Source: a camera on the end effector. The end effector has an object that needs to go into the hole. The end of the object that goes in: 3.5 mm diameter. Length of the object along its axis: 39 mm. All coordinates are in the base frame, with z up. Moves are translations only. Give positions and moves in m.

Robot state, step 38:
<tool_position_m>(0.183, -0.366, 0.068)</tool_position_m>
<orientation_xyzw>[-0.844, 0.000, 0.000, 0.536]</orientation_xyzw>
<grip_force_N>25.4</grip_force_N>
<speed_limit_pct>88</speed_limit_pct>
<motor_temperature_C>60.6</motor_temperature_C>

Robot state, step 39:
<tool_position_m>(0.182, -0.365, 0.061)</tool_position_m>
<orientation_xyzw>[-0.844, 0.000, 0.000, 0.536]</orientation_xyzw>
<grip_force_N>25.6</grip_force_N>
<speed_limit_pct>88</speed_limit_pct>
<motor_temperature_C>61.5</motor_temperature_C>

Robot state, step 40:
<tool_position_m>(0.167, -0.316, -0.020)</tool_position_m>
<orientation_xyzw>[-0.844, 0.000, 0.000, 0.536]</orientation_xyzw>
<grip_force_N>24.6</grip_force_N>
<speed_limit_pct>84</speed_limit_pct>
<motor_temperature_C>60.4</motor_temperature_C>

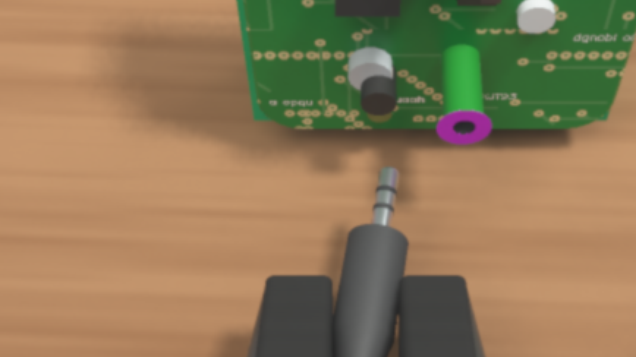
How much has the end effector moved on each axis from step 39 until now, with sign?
(-0.015, 0.049, -0.081)
